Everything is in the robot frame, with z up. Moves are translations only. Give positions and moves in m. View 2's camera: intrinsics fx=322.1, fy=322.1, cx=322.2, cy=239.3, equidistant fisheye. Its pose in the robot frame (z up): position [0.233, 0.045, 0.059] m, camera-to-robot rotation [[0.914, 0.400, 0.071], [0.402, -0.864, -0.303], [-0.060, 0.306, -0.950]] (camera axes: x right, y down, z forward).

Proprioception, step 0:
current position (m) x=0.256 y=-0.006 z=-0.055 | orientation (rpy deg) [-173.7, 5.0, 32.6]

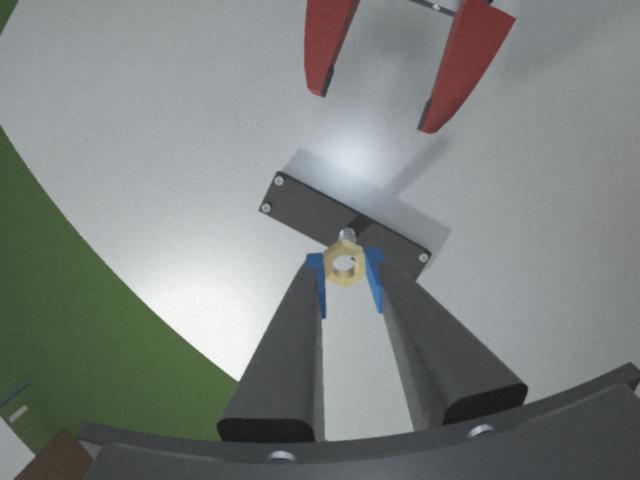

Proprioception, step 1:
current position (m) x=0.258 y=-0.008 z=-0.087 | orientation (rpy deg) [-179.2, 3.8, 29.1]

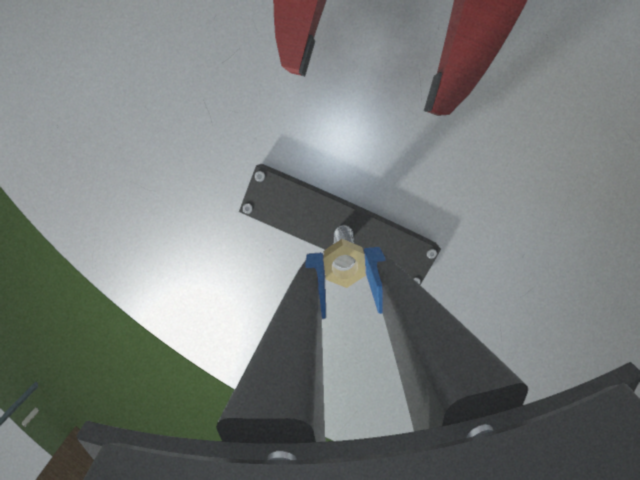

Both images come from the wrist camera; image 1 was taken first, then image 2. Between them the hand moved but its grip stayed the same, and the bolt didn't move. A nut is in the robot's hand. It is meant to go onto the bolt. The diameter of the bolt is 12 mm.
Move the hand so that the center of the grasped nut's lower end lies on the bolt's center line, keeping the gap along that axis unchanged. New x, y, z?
x=0.259 y=-0.009 z=-0.087
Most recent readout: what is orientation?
[-179.2, 3.8, 29.1]
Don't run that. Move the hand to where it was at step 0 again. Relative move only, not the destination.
x=-0.002 y=0.002 z=0.032
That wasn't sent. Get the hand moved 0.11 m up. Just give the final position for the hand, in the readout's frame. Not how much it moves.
x=0.258 y=-0.008 z=0.023
